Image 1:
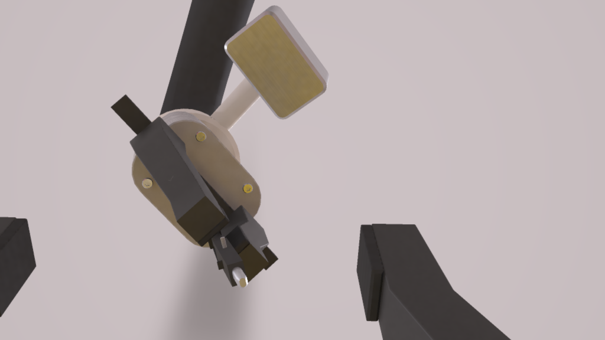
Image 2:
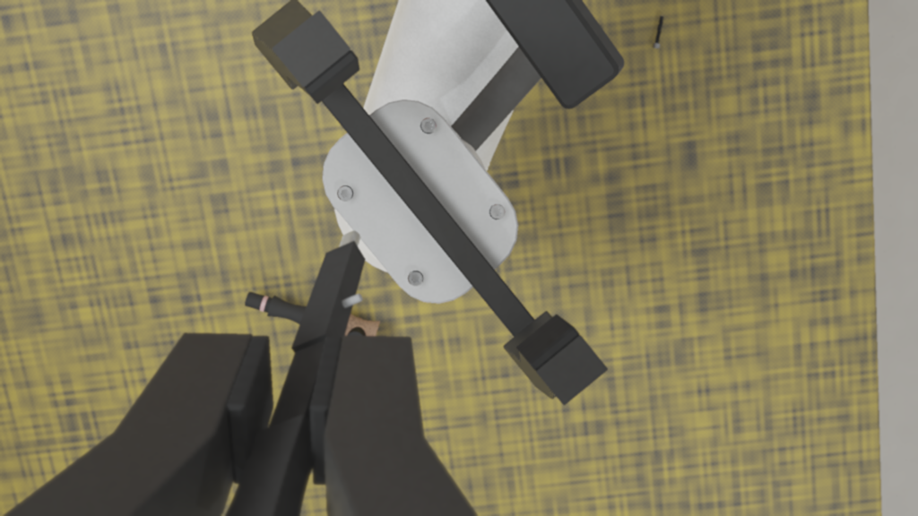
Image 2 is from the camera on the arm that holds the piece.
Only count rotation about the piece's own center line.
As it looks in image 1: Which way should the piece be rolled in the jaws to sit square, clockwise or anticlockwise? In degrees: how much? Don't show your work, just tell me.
anticlockwise, 28.4°
